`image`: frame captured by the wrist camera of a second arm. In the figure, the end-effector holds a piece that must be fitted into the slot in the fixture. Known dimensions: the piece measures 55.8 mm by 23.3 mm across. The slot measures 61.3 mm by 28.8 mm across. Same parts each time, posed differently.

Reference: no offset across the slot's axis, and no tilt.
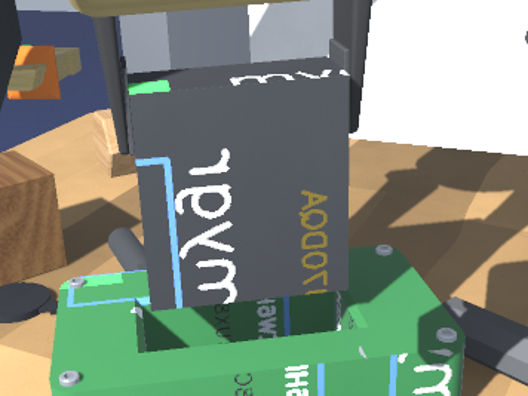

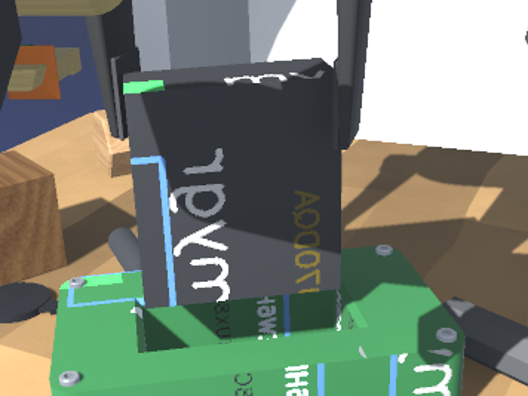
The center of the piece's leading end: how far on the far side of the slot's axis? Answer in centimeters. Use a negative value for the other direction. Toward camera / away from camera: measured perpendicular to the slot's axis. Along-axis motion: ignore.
0.20
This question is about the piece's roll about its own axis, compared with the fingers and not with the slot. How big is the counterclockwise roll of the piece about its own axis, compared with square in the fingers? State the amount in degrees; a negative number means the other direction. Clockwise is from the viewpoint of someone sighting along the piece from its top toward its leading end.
26.1
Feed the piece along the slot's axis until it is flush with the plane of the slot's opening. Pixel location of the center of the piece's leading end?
(239, 308)

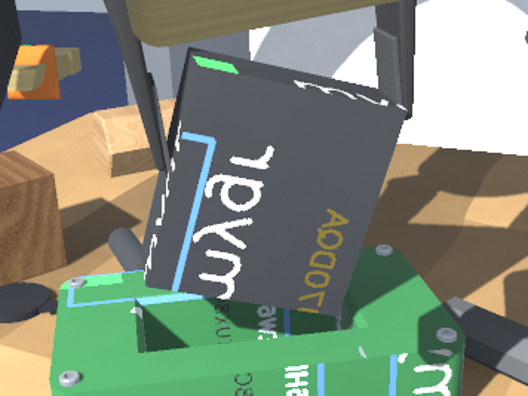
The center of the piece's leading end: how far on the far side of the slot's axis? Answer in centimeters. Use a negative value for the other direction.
-0.21
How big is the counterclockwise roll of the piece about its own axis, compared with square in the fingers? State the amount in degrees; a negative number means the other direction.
-0.1
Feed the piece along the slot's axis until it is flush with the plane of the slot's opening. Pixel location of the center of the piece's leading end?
(239, 315)

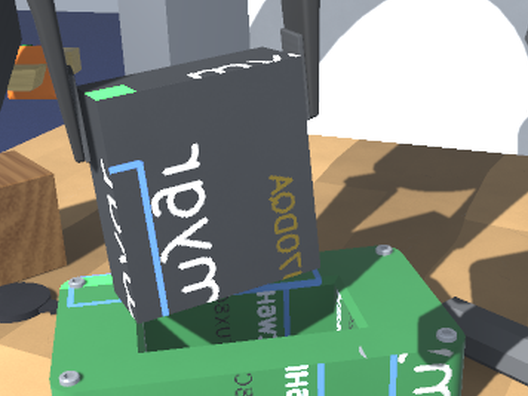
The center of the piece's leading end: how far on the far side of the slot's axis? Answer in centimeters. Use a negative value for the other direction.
-0.11
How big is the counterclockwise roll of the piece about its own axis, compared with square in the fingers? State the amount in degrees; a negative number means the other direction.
9.9
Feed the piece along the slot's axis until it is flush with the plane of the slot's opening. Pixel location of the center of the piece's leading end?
(219, 314)

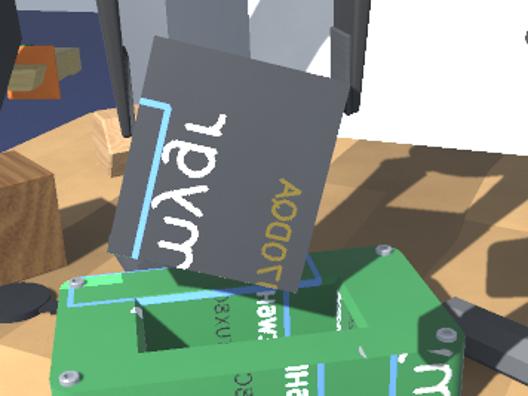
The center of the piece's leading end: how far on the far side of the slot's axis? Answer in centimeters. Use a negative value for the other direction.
0.69
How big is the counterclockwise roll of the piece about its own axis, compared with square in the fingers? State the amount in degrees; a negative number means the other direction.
-4.7
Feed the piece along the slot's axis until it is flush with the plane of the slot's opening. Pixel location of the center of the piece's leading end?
(203, 302)

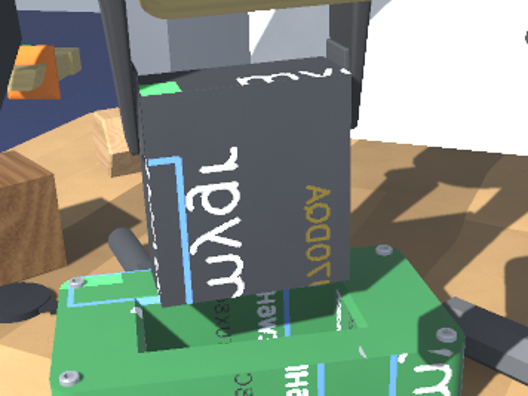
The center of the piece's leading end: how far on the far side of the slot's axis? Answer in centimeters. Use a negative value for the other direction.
0.69
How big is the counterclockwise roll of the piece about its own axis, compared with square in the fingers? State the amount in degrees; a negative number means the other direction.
0.0
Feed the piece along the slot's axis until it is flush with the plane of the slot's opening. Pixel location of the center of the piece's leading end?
(249, 299)

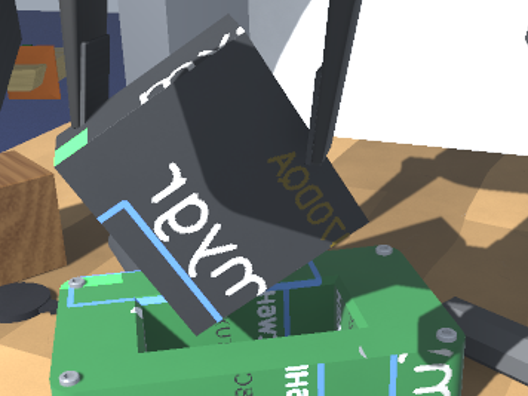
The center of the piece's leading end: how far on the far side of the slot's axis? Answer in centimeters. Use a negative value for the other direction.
-0.61
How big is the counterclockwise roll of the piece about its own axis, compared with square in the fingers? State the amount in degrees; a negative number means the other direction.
30.0
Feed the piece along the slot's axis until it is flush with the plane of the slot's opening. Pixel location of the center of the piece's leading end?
(274, 320)

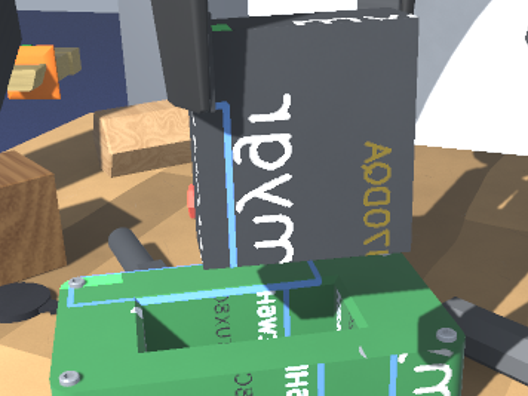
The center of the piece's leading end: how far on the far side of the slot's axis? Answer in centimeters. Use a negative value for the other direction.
-0.50
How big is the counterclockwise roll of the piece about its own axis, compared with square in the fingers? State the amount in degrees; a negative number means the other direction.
-28.0
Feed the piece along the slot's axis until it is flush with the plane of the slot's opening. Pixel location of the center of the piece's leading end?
(300, 318)
